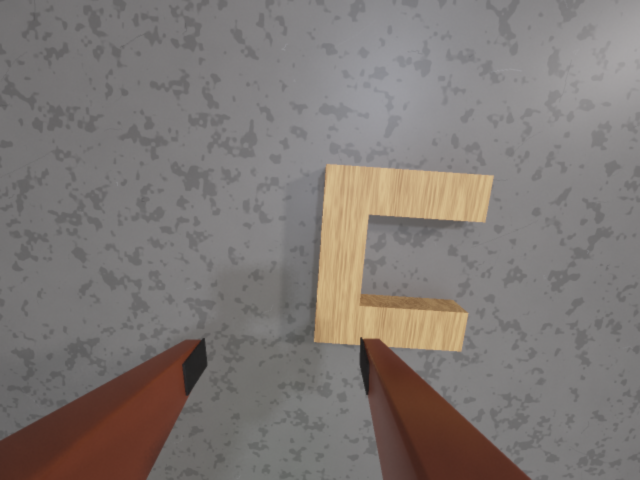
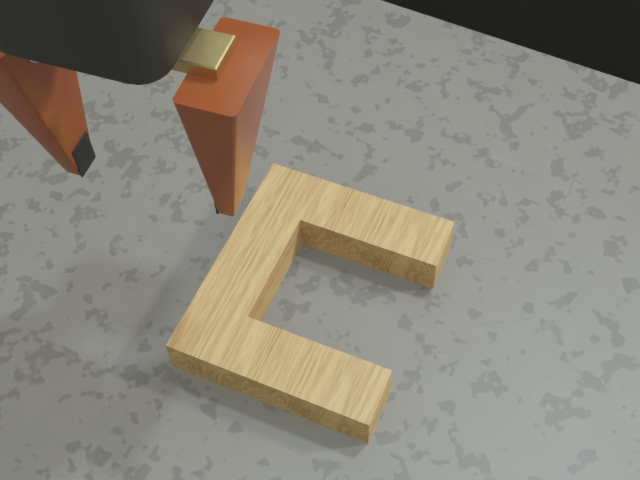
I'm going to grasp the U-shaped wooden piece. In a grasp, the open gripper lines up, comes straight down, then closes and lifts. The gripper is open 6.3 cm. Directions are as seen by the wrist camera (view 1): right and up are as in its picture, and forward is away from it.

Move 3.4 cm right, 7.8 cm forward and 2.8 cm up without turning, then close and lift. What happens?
It's held firmly, and lifts cleanly.

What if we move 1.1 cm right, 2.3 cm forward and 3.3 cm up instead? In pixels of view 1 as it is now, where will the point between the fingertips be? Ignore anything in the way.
(311, 264)

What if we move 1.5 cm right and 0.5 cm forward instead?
(320, 346)
